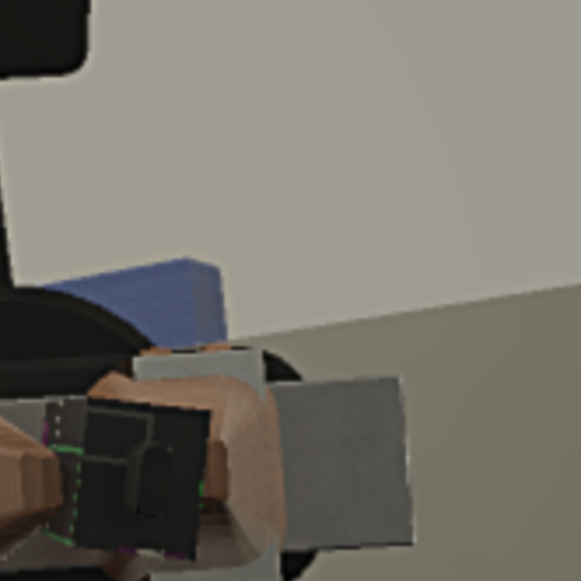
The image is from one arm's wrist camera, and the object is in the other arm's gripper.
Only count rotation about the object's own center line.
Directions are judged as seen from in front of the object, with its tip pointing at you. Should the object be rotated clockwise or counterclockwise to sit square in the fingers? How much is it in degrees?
Counterclockwise, 11°
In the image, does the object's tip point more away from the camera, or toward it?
Toward
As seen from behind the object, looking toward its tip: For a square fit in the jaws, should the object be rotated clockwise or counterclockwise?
Clockwise
